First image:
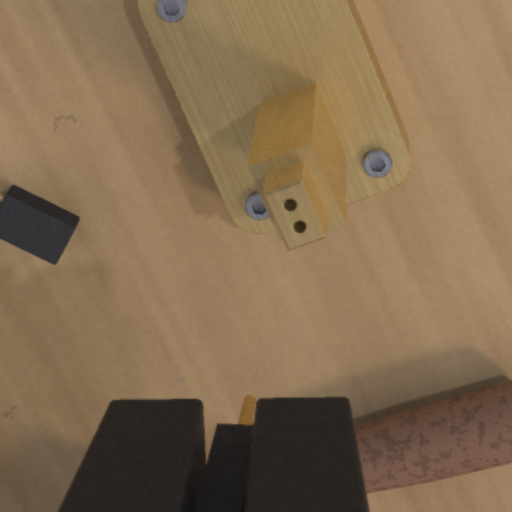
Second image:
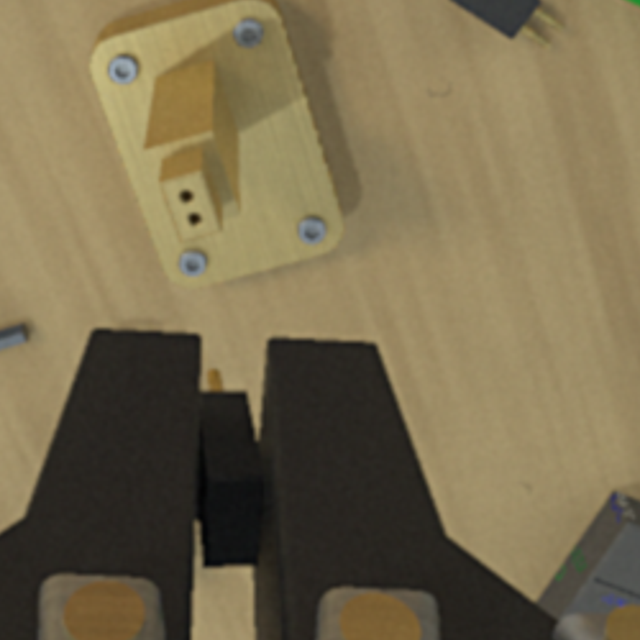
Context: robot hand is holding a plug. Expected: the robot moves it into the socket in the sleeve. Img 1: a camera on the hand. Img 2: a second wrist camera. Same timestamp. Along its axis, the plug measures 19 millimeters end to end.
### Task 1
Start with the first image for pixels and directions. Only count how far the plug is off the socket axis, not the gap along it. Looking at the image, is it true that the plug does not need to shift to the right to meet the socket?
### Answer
No
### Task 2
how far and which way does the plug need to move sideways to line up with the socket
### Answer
2.7 mm right
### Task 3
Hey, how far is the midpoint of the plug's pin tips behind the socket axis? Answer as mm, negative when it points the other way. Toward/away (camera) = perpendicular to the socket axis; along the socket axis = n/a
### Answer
4.3
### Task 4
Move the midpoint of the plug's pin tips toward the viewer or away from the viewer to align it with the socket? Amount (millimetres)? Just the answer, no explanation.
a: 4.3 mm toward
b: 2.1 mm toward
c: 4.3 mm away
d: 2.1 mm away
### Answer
a
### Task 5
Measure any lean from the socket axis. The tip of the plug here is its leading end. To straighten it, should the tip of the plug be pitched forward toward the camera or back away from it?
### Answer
The tip should be pitched back away from the camera.
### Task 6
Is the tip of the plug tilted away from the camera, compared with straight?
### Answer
No
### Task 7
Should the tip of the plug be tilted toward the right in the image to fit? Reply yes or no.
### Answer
no
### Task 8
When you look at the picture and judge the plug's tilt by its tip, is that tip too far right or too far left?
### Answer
The tip is too far right.
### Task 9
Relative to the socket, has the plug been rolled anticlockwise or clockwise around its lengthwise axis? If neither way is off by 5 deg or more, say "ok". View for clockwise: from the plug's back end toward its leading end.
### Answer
clockwise
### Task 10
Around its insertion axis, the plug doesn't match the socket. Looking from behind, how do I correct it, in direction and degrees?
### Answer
Counter-clockwise by 20.5°
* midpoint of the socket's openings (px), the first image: (294, 216)
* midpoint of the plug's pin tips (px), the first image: (250, 413)
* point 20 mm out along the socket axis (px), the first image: (288, 283)
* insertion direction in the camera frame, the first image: [0.00, -0.28, 0.96]
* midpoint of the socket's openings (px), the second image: (190, 208)
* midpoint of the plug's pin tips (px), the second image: (213, 392)
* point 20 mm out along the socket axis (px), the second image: (185, 292)
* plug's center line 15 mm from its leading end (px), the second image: (228, 489)
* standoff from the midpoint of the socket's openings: 42.7 mm
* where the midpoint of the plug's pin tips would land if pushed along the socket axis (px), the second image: (217, 183)
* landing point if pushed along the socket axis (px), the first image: (272, 242)
